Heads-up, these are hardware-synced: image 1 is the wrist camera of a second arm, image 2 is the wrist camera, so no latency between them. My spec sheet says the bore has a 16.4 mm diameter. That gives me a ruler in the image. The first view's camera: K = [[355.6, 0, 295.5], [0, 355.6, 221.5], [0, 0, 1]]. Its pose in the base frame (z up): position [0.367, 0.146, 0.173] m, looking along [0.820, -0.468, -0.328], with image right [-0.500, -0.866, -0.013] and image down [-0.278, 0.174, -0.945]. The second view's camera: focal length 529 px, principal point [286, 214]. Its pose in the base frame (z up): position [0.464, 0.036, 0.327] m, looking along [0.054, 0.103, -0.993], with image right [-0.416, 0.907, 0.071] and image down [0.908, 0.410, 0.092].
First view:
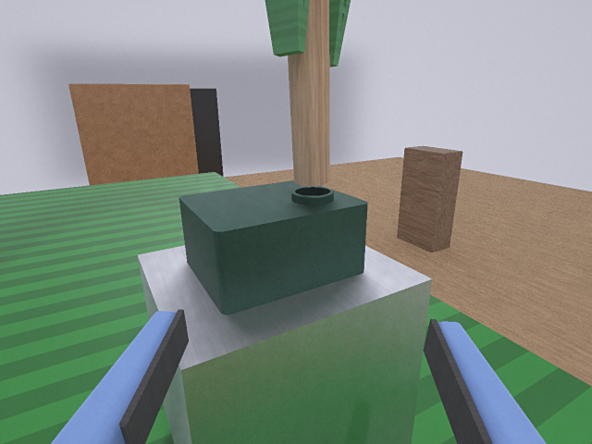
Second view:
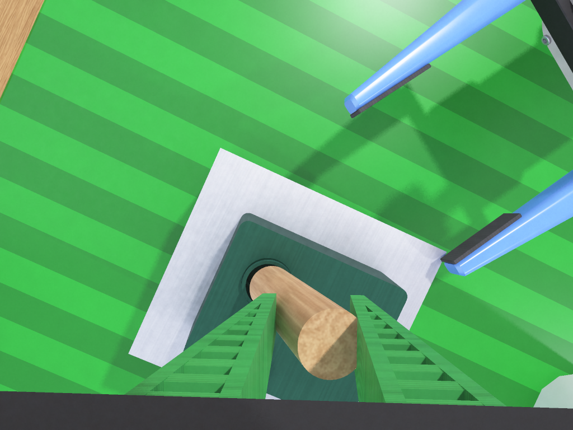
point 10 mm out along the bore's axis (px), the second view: [268, 291]
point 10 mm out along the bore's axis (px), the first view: [312, 169]
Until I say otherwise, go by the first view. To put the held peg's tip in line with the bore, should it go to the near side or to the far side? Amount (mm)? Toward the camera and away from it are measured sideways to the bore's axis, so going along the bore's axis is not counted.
far side, 1.2 mm
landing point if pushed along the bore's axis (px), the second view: [270, 284]
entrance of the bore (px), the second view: [267, 285]
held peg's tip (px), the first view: [311, 179]
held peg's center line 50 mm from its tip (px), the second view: [304, 318]
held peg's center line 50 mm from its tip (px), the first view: [308, 58]
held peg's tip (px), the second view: [271, 288]
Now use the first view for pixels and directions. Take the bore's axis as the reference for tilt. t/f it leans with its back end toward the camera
true
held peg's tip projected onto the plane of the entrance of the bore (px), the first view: [311, 191]
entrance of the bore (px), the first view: [312, 191]
